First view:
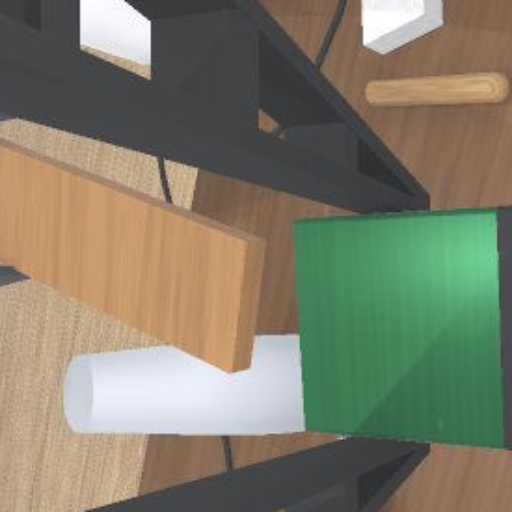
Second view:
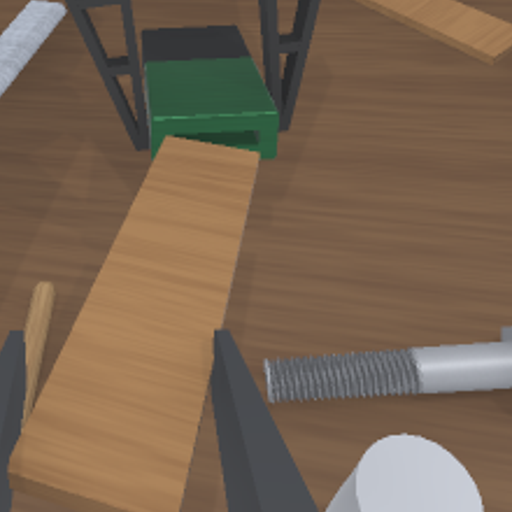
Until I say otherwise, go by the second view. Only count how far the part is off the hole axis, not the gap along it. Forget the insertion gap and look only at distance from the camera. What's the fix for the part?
Move it away from the camera.
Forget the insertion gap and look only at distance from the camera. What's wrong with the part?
Too close to the camera.
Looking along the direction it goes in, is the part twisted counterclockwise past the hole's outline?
No.
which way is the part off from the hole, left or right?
left
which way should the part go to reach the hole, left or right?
right
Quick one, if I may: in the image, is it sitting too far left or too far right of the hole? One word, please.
left
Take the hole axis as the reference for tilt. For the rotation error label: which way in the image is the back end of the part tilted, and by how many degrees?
Left, 17.9°
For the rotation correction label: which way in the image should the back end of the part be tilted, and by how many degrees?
Right, 17.9°
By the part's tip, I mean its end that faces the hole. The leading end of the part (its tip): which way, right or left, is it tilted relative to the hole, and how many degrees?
Right, 17.9°
